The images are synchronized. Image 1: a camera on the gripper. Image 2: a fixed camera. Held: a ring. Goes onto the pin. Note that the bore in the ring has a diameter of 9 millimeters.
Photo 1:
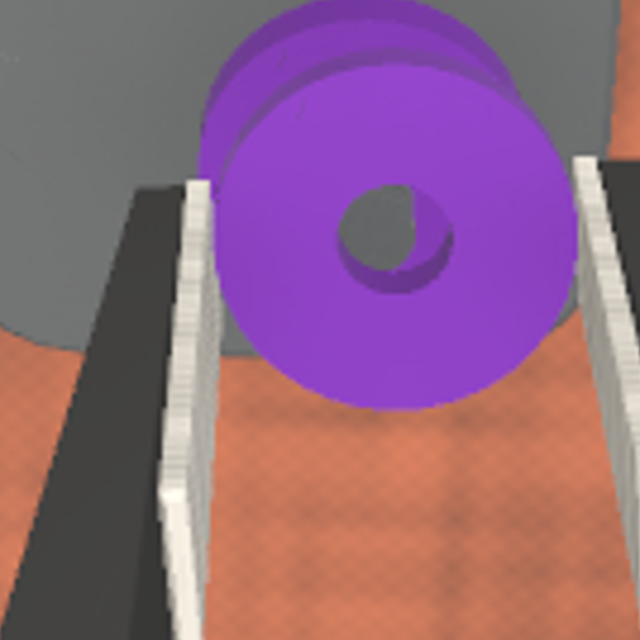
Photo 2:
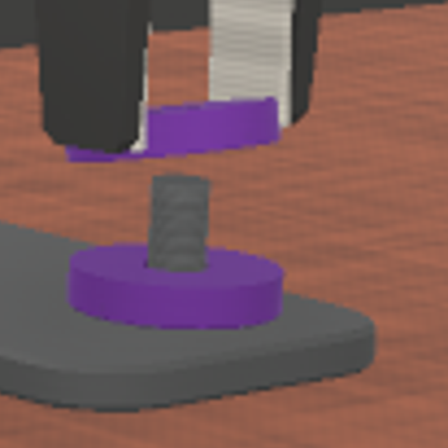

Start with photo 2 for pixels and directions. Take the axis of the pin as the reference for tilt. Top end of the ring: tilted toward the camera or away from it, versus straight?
Away
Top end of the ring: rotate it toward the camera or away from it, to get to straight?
Toward
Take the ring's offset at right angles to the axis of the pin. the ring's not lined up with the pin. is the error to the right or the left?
to the left
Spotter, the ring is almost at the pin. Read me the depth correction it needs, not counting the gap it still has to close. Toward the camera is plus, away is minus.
+3.6 mm
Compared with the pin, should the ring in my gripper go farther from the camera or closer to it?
It should go closer to the camera.
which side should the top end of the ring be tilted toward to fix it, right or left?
right
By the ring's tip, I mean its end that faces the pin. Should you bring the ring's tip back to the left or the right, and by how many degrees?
The left, 9°
